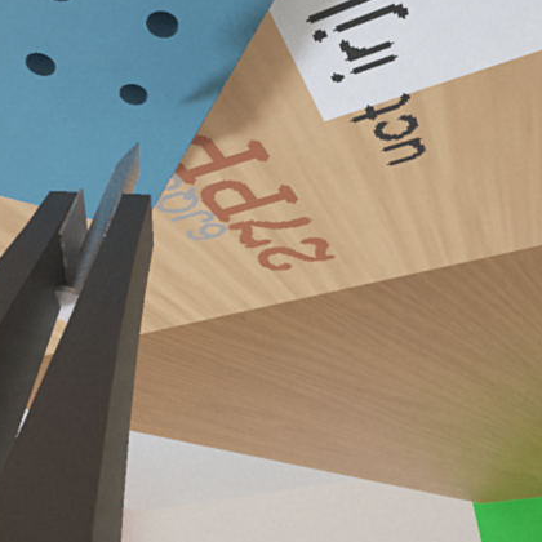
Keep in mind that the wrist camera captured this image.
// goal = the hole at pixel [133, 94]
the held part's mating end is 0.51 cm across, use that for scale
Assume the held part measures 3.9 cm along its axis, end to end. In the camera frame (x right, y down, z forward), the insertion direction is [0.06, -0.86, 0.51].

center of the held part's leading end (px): x=138, y=143
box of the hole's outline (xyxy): [119, 83, 148, 105]
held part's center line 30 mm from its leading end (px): x=89, y=264
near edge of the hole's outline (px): x=135, y=84
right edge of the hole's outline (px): x=148, y=97
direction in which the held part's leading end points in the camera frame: [0.22, -0.80, 0.55]
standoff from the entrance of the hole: 7 mm
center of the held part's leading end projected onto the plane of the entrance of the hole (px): x=141, y=118

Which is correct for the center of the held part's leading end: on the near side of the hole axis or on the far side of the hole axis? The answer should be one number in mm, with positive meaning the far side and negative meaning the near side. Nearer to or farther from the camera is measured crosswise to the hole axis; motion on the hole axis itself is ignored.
6

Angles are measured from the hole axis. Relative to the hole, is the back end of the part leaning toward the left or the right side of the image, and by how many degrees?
Toward the left side, 10 degrees

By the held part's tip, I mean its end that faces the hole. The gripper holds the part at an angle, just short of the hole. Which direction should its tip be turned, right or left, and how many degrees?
Left, 10 degrees

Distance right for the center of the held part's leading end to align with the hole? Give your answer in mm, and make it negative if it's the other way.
-2

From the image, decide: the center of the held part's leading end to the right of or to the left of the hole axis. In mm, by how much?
right, 2 mm

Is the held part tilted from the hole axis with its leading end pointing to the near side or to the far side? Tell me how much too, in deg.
far side, 1°
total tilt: 10°
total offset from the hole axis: 7 mm
